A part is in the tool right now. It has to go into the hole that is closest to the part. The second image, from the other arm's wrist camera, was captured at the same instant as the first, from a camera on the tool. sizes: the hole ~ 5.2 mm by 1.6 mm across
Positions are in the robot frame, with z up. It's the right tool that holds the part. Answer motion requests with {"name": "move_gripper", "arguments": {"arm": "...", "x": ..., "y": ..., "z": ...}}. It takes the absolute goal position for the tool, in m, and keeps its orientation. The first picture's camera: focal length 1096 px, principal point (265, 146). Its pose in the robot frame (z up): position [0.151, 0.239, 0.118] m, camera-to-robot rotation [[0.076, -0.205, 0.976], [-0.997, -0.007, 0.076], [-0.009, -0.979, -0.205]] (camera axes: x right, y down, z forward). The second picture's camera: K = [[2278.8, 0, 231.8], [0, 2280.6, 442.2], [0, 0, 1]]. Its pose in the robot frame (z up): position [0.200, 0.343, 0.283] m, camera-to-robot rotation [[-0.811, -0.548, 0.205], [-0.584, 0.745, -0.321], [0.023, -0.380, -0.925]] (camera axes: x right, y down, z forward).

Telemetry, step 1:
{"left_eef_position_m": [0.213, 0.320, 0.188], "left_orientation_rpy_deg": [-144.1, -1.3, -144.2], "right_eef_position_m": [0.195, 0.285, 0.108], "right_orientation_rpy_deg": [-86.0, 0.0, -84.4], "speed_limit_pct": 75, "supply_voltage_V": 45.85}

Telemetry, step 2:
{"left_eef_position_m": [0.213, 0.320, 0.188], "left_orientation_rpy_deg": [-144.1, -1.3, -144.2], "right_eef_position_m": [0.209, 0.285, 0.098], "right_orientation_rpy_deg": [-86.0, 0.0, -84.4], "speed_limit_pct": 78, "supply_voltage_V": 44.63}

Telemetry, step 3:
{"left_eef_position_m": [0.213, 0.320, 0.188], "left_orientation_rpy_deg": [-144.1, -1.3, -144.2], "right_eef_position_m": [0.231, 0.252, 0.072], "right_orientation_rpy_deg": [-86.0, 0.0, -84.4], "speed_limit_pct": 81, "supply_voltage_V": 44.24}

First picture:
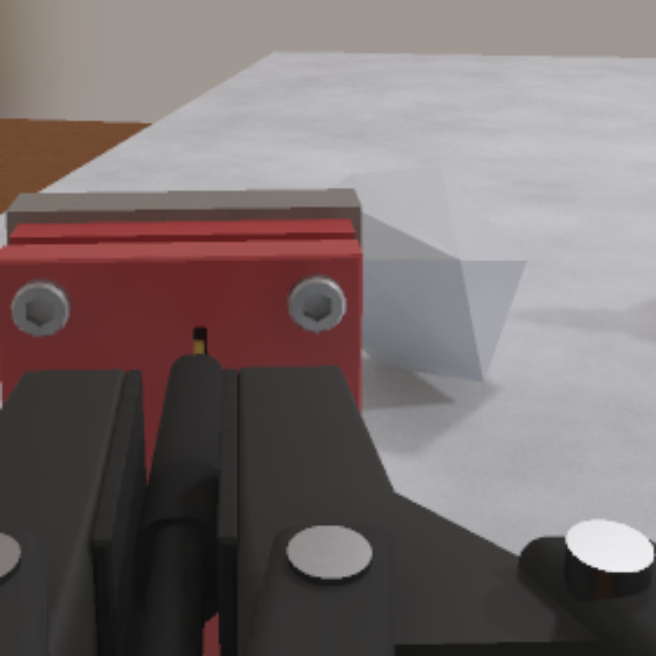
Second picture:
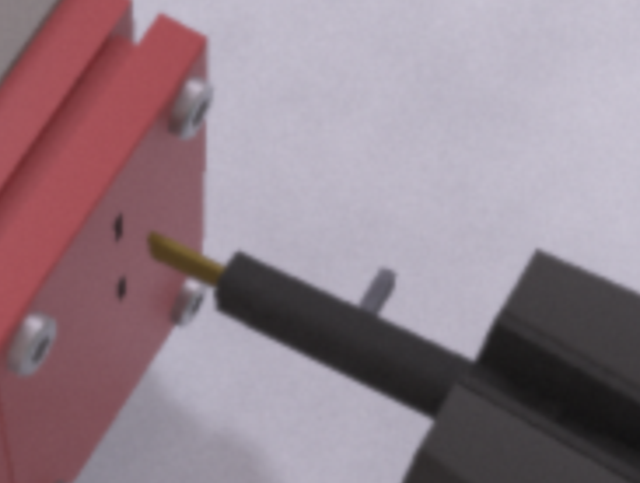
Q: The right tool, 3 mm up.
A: {"name": "move_gripper", "arguments": {"arm": "right", "x": 0.231, "y": 0.252, "z": 0.075}}
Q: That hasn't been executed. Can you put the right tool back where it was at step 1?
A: {"name": "move_gripper", "arguments": {"arm": "right", "x": 0.195, "y": 0.285, "z": 0.108}}
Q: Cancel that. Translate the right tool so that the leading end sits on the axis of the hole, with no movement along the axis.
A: {"name": "move_gripper", "arguments": {"arm": "right", "x": 0.231, "y": 0.252, "z": 0.072}}
